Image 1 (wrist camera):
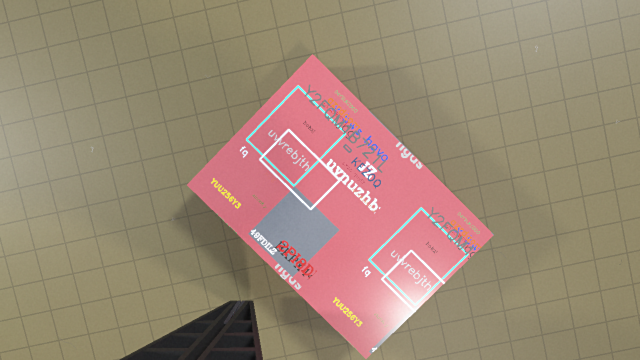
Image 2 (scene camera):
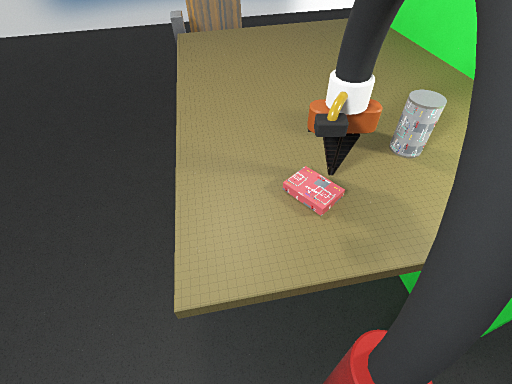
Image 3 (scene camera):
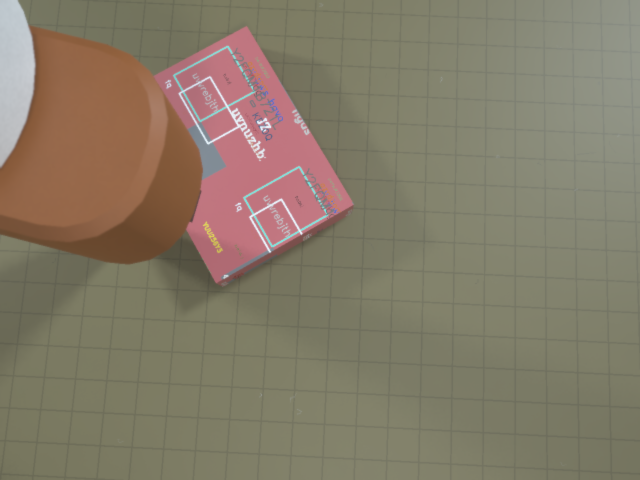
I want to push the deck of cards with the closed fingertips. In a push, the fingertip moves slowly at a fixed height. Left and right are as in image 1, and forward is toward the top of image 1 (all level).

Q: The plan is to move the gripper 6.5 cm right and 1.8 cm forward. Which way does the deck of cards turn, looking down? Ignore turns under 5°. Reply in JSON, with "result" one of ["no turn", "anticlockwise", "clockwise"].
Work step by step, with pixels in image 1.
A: The push goes from (241, 313) to (404, 268).
In image 1, it goes mostly right.
The center of mass is at (338, 206).
The push's line passes below the center of mass.
Pushing right, below the center of mass, turns it counterclockwise.
Answer: {"result": "anticlockwise"}
